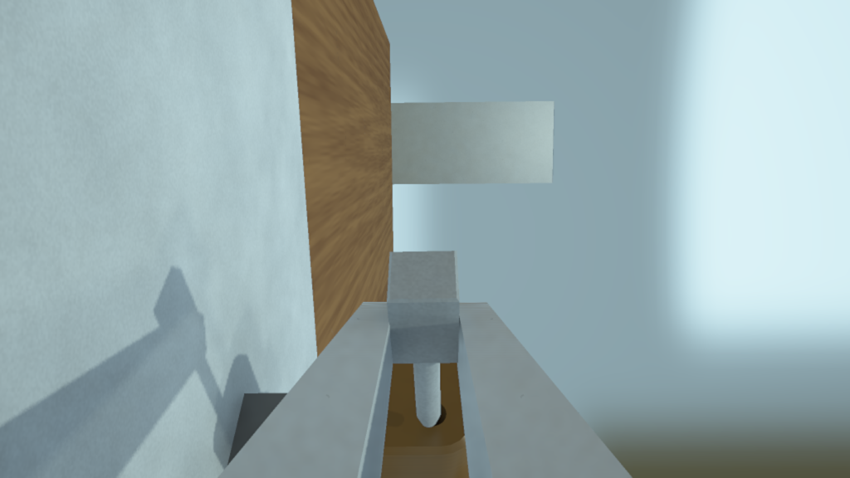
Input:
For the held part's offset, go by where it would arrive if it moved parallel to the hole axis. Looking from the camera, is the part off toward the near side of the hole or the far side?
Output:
Near side
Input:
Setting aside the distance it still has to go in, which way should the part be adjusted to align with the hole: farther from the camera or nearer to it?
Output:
Farther
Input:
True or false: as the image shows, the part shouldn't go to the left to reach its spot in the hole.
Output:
True
